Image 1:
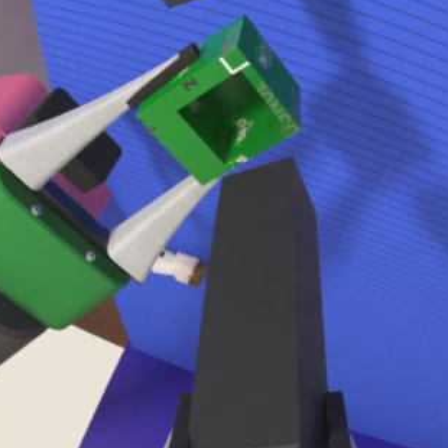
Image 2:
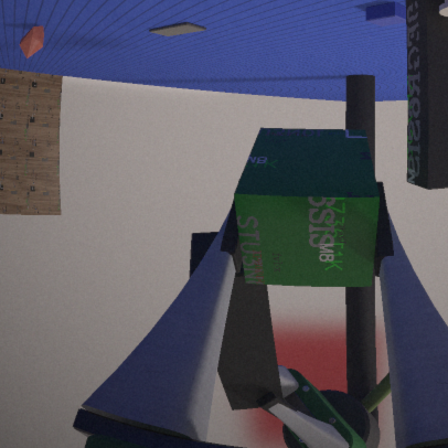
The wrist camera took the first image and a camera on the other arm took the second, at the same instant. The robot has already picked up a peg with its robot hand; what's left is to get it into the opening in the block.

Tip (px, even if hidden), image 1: [270, 193]
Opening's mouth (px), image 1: [231, 119]
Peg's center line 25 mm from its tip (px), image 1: [268, 236]
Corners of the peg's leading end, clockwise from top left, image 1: [225, 177], [291, 157], [312, 209], [251, 226]
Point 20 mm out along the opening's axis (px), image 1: [226, 148]
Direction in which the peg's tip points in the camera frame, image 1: [-0.03, -0.69, 0.73]
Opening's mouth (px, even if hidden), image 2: [305, 233]
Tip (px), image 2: [225, 251]
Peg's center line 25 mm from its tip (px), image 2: [233, 292]
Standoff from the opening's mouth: 8.3 mm
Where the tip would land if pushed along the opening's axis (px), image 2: [222, 235]
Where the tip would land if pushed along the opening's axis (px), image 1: [270, 181]

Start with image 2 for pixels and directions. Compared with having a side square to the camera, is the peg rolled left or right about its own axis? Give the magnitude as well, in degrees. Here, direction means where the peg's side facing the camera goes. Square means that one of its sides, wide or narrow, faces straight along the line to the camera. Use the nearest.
Left, 4°

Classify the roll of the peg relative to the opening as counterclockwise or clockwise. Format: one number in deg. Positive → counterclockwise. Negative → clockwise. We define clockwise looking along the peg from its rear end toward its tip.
-14

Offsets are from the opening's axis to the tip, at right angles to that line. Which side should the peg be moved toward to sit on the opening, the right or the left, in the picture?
right

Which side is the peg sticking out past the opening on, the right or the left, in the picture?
left

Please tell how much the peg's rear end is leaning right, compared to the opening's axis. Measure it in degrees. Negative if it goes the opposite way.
0

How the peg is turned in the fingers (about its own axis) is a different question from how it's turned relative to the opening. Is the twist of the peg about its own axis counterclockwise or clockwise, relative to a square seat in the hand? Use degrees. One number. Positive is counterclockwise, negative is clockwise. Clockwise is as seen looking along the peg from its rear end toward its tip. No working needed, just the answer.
20
